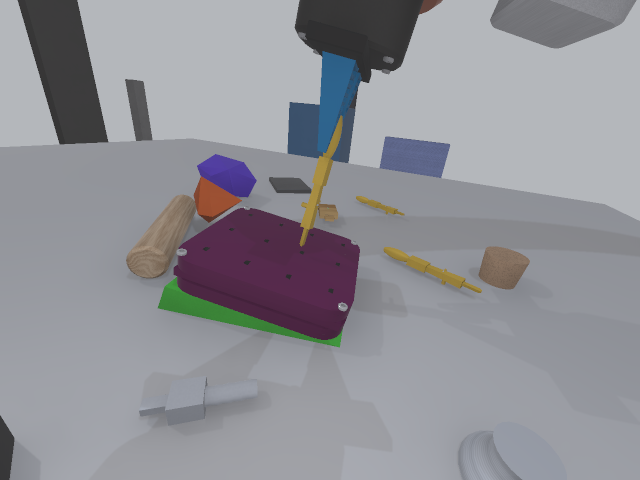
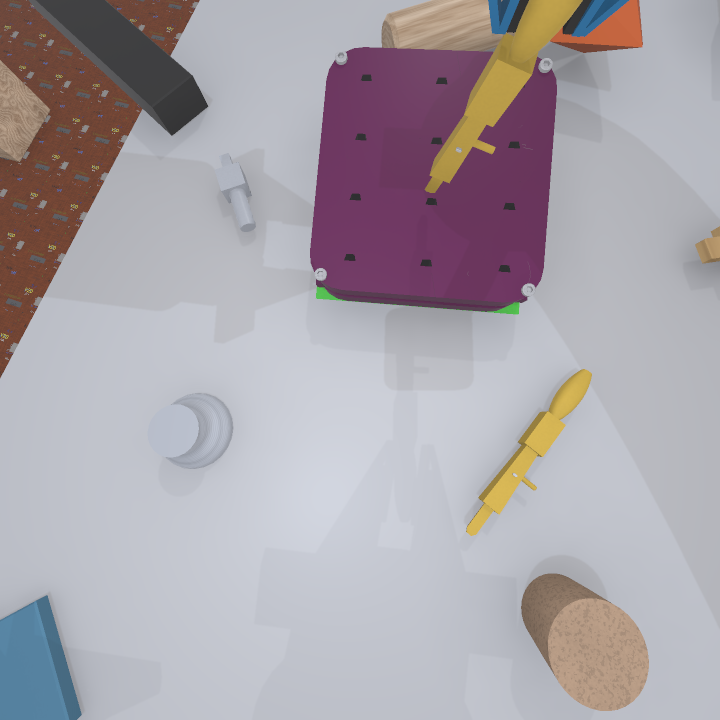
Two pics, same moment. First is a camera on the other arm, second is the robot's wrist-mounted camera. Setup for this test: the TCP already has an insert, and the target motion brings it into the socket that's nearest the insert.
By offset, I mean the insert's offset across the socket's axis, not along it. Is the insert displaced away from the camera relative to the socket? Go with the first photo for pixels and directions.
No

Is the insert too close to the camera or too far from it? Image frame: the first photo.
Too close

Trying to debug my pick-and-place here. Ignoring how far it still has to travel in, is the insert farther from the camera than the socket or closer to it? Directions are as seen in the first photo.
Closer

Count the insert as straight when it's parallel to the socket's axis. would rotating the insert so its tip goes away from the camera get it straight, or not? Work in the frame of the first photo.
yes

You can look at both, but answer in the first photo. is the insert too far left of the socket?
yes

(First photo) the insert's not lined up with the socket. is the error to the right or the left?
to the left
